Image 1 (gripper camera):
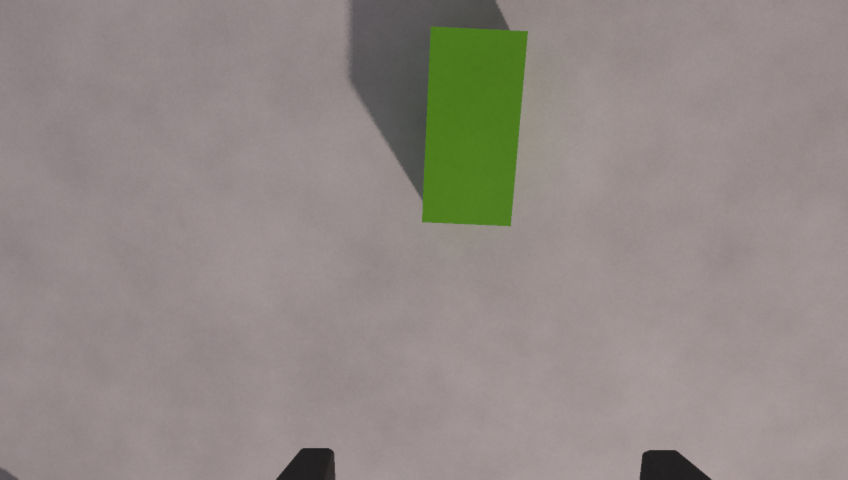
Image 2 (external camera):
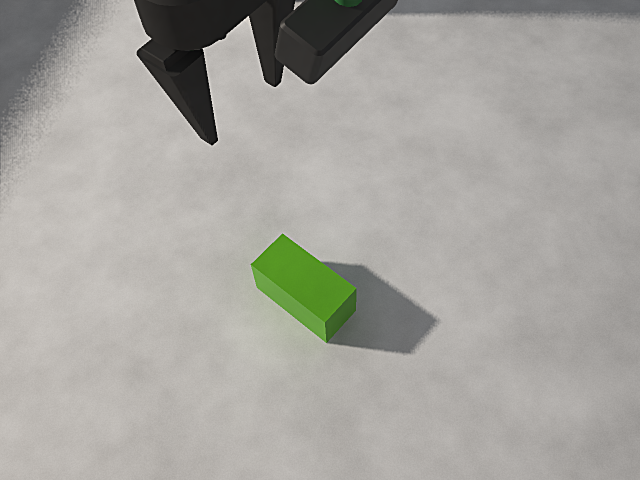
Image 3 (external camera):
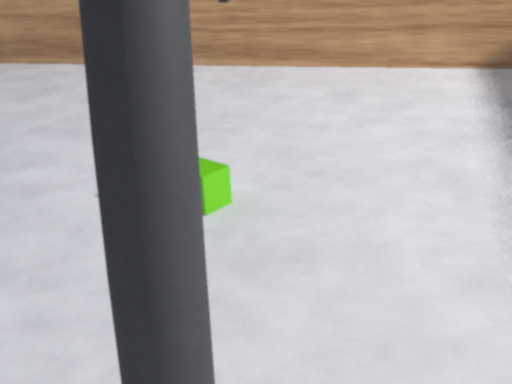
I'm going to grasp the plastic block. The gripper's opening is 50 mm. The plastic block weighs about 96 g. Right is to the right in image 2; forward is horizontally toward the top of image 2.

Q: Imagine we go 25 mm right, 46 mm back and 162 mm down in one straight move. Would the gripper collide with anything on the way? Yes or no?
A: Yes
